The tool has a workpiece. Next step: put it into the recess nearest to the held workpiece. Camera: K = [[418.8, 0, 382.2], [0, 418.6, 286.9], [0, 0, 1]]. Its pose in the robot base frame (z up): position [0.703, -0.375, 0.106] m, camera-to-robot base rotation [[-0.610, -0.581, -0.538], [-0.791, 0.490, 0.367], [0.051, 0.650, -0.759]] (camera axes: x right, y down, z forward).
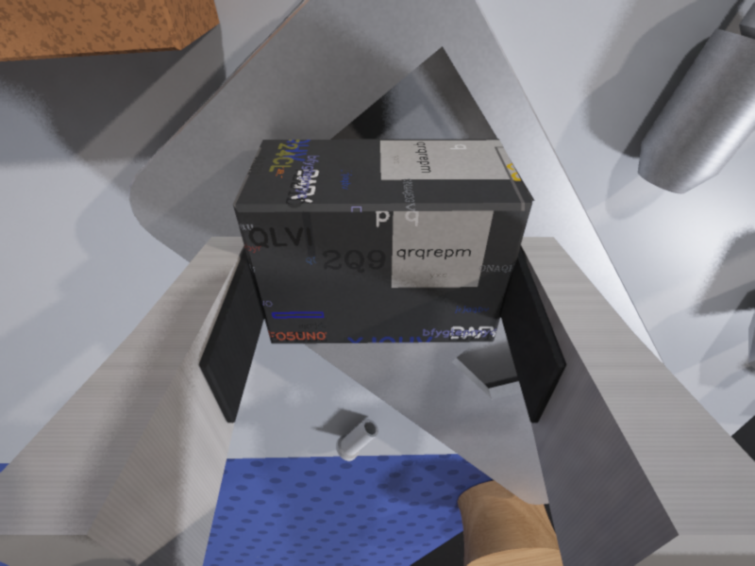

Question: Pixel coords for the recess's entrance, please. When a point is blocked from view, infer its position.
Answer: (391, 205)
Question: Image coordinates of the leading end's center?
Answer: (381, 209)
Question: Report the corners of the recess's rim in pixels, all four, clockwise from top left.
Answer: (244, 210), (442, 45), (534, 200), (358, 308)
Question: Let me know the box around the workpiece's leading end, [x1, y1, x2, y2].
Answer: [269, 141, 493, 264]
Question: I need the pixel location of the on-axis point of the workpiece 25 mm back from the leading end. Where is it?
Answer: (383, 282)
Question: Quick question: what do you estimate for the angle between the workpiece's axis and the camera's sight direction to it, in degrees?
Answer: 32°
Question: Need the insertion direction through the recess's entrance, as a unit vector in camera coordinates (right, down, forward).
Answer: [-0.05, -0.65, 0.76]
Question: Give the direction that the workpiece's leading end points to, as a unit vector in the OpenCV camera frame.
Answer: [-0.01, -0.68, 0.73]
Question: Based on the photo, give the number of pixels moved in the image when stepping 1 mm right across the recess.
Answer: 4.2
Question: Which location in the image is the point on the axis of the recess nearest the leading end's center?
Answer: (392, 211)
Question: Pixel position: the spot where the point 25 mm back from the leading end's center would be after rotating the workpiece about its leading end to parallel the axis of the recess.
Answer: (387, 278)
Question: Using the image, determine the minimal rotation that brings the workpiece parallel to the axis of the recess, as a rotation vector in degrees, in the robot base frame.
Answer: [3, 0, 0]
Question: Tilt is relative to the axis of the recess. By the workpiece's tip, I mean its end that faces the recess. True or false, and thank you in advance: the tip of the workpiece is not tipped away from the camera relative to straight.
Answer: True
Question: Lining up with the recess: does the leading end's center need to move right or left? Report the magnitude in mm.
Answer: right, 2.4 mm
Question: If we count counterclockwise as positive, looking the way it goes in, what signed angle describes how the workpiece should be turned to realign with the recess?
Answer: 38°
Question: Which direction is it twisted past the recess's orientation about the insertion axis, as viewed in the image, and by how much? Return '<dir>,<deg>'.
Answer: clockwise,38
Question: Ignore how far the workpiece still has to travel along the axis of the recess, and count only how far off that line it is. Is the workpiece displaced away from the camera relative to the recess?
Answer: No
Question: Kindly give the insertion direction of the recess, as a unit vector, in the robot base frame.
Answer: [0.00, 0.00, -1.00]
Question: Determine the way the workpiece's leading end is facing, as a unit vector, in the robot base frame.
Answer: [0.01, -0.05, -1.00]
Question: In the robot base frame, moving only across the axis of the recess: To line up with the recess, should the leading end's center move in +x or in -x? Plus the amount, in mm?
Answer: -x, 1.8 mm
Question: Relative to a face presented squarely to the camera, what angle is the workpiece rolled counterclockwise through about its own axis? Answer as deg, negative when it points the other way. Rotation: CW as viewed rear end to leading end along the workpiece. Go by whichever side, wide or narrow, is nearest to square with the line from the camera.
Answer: -1
